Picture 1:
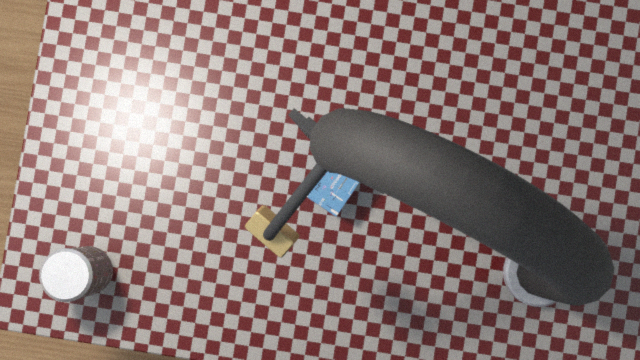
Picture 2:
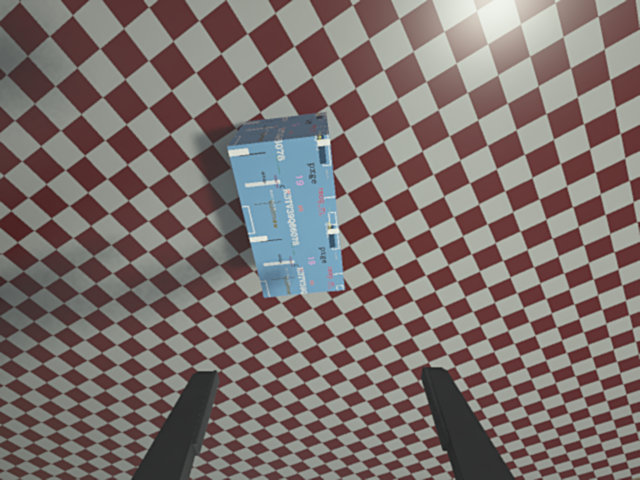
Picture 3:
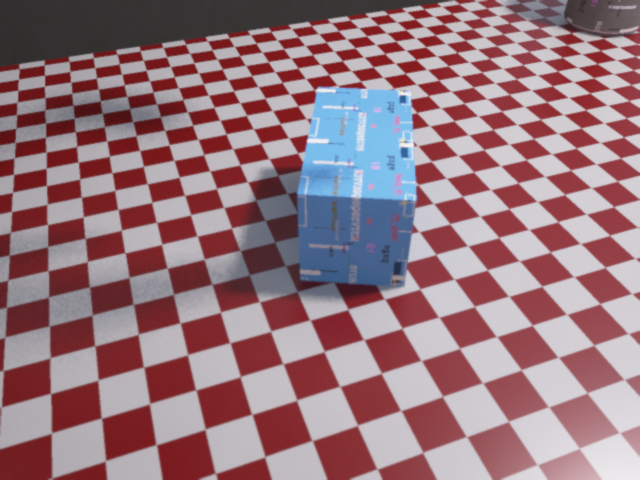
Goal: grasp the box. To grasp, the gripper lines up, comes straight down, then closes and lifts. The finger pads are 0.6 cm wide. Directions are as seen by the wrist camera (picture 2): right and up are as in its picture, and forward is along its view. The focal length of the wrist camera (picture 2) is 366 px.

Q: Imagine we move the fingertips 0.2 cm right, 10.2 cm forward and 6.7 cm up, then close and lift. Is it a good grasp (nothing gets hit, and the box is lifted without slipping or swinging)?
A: No.

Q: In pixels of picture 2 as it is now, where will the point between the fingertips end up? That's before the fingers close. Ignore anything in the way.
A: [322, 207]

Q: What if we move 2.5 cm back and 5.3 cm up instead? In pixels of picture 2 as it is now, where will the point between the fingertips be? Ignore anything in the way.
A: [320, 216]

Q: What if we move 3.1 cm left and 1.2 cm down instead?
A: [232, 408]

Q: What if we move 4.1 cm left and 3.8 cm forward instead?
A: [229, 343]

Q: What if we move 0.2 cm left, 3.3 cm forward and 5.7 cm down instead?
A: [315, 474]
